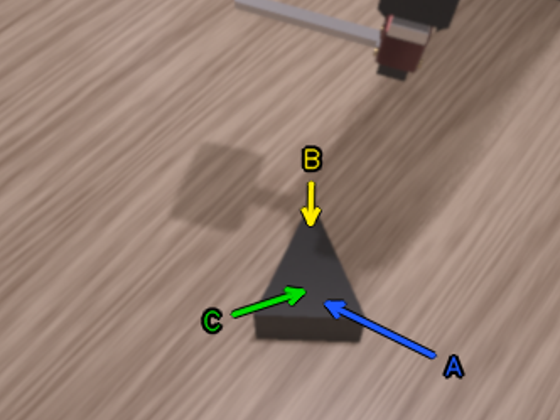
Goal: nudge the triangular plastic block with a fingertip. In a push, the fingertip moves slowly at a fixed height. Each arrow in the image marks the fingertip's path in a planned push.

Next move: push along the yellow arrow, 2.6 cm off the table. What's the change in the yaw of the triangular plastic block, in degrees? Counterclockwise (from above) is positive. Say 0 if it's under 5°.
0
